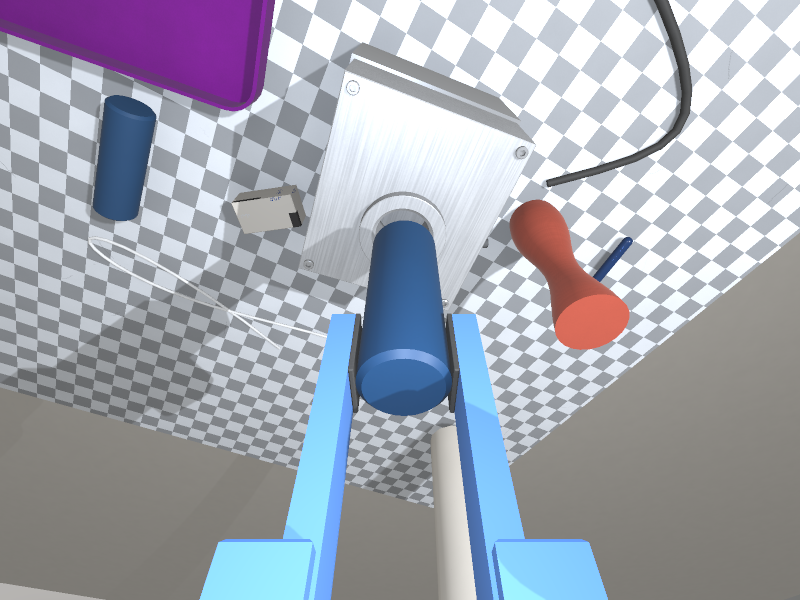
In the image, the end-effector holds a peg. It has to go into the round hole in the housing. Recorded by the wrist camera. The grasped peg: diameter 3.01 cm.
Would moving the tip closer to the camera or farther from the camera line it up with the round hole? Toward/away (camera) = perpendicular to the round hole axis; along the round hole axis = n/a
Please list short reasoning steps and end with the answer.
Tip at (403, 247), round hole at (402, 237)
Gap along the axis ≈ 27.0 mm
Pushed straight in, it lands at (404, 222)
Its miss has a component of 15.2 px closer to the camera
Scale that way ≈ 1.66 px/mm
Offset = 15.2 / 1.66 = 9.2 mm
So: Farther

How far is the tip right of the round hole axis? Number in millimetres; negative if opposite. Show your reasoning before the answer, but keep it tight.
Tip at (403, 247), round hole at (402, 237)
Gap along the axis ≈ 27.0 mm
Pushed straight in, it lands at (404, 222)
Its miss has a component of 1.4 px right
Scale that way ≈ 1.84 px/mm
Offset = 1.4 / 1.84 = 0.8 mm
So: 0.8

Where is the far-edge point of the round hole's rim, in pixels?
(402, 261)

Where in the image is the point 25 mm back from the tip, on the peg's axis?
(403, 275)

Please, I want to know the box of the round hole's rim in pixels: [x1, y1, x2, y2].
[375, 212, 430, 261]

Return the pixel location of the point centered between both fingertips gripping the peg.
(403, 334)

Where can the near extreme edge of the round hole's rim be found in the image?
(402, 212)

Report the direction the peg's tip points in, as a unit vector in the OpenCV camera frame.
[0.00, -0.59, 0.80]

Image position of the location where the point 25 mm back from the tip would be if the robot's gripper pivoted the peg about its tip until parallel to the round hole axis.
(403, 275)
